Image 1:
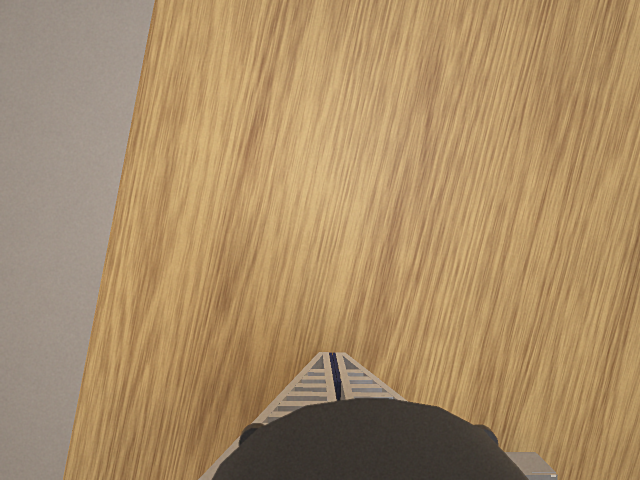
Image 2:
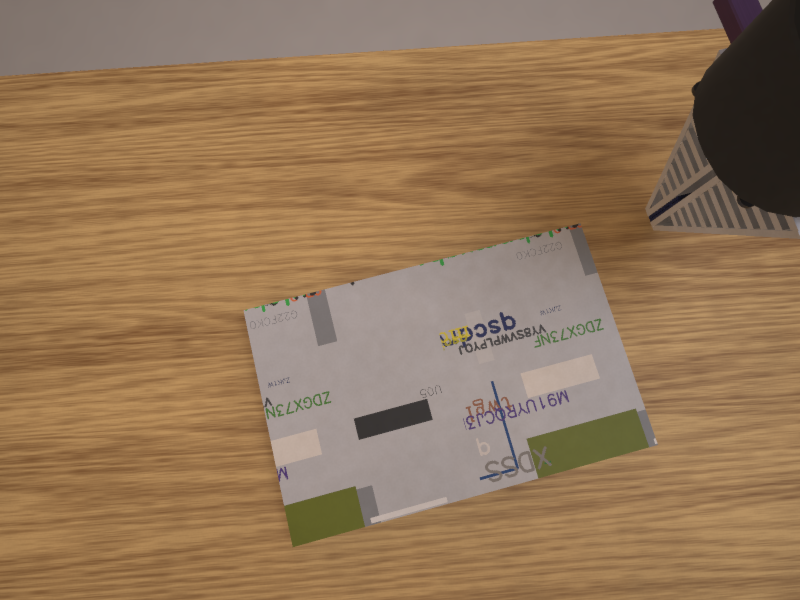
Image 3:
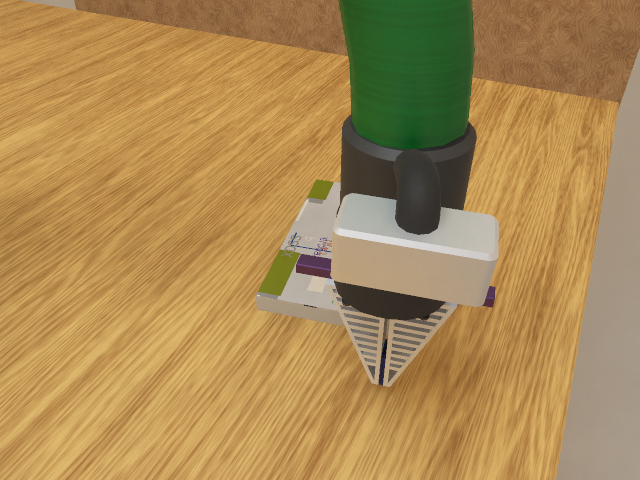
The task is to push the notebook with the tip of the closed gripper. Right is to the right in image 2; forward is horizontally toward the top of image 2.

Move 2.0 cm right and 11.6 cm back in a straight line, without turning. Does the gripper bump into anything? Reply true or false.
false
